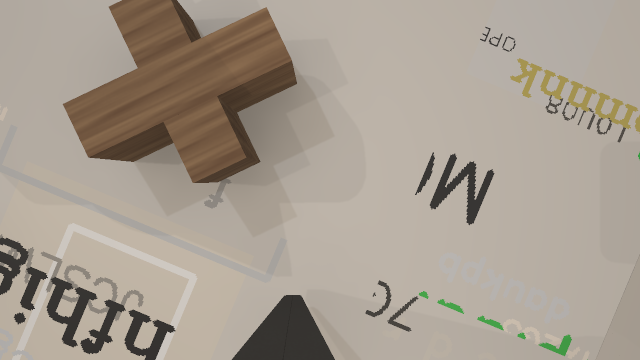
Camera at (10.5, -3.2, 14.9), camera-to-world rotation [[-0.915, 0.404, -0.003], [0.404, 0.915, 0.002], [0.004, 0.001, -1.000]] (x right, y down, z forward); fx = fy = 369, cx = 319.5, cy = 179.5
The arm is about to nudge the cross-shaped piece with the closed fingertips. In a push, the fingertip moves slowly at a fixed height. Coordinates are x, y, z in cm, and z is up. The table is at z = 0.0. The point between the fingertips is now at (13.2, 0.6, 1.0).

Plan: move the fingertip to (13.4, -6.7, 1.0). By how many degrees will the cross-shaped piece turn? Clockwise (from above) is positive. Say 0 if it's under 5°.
0

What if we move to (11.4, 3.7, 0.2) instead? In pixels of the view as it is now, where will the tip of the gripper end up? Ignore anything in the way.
(365, 345)

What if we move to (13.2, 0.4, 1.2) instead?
(290, 295)
